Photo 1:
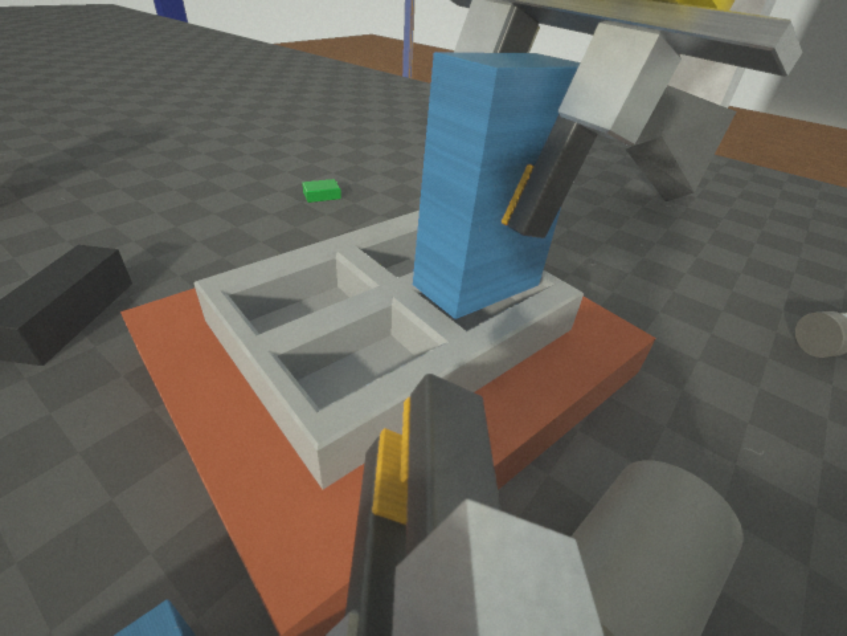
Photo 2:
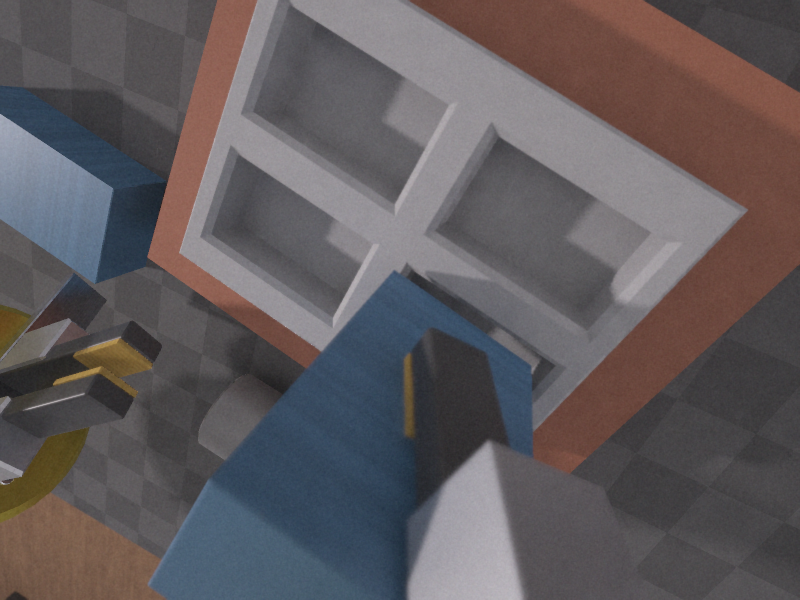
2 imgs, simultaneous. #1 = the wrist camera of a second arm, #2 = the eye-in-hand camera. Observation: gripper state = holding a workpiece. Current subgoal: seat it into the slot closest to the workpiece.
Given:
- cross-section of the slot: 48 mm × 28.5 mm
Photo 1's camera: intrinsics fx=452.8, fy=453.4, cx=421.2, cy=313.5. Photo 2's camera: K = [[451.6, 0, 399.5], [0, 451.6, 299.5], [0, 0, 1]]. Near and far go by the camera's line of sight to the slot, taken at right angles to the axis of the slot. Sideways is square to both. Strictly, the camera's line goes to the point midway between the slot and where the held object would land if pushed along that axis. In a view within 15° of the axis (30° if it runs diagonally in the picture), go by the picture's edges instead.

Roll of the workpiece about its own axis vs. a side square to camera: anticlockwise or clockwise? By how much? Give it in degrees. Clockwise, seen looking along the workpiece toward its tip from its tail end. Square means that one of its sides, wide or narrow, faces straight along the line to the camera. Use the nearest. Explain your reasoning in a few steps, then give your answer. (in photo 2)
Across its tip, its midline runs from (371, 304) to (502, 395)
Square to the camera, that would run from (363, 320) to (512, 380)
So it's rolled about 15° clockwise
Answer: 15° clockwise

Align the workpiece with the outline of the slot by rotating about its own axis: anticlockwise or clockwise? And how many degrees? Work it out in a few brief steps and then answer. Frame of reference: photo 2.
Across its tip, its midline runs from (371, 304) to (502, 395)
Matched to the slot, that would run from (369, 306) to (504, 393)
So it's rolled about 3° clockwise
Answer: 3° anticlockwise

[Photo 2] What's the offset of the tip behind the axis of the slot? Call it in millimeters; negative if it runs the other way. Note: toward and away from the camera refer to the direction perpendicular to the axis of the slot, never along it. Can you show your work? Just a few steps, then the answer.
Photo 2: tip at (436, 349), slot at (454, 355)
Photo 1: tip at (476, 285), slot at (484, 286)
Let g be the gap along the axis, d the offset away from photo 2's camera, and s the offset to the right in photo 2
s ≈ -5.3 mm
In photo 2 it looks 0.6 mm out along the axis: 0.49 g + 0.87 d + 0.04 s = 0.6
In photo 1 it looks -0.3 mm out along the axis: 0.83 g - 0.28 d + 0.49 s = -0.3
Solving: g = 2.6 mm, d = -0.5 mm
Answer: -0.5

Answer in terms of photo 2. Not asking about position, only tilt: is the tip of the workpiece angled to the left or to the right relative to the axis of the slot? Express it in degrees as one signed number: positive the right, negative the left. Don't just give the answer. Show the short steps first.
Tip at (436, 349)
50 mm back along its center line: (388, 473)
If it were straight, that would be at (374, 467)
The difference has a component of 15.5 px to the right
At about 5.41 px/mm, that's 15.5 / 5.41 = 2.9 mm
Its tail end leans asin(2.9 / 50) = 3° that way, so its tip points to the left
Answer: -3

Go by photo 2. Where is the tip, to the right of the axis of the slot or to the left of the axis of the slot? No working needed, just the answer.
Left
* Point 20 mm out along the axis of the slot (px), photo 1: (492, 244)
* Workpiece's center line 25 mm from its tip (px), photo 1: (487, 228)
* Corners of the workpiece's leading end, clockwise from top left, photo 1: (412, 285), (494, 258), (538, 286), (455, 319)
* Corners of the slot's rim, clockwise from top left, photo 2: (409, 271), (555, 369), (496, 434), (364, 344)
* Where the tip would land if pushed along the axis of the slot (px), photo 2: (438, 346)
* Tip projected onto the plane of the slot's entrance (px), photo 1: (476, 291)

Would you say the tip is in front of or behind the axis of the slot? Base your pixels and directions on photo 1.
In front

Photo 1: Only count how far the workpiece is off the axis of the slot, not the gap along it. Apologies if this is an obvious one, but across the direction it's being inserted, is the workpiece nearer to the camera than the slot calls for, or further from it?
nearer
